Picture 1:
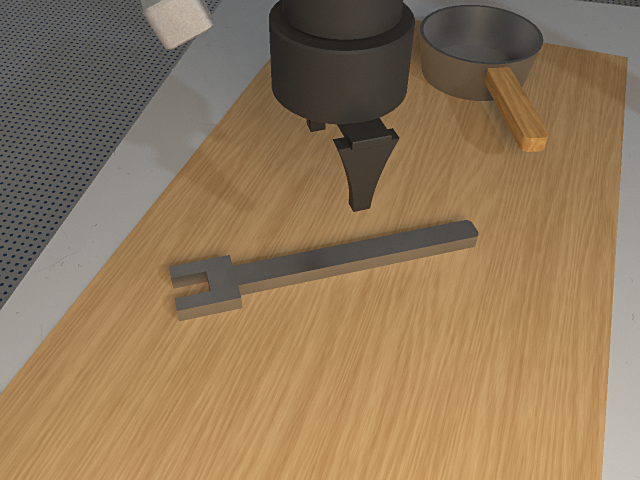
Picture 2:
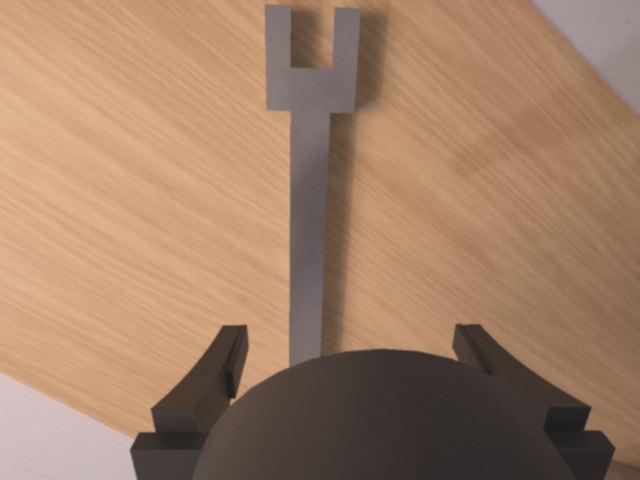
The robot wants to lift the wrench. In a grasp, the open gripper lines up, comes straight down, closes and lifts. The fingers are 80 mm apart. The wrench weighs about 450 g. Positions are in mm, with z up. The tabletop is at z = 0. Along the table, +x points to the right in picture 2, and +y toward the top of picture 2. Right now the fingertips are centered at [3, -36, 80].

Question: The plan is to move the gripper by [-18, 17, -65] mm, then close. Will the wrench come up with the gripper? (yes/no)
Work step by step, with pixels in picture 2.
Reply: Open fingertips: [233, 235] and [383, 235]
Their height above the table: 15 mm
Way in: clear.
Between the pads: nothing. They close 4 mm short of it.
Answer: no

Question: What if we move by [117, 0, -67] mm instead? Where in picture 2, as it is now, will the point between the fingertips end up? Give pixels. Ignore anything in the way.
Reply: [551, 262]

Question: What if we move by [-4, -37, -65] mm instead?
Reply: [333, 321]

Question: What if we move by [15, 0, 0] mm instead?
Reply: [388, 335]

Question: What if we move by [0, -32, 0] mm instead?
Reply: [348, 399]
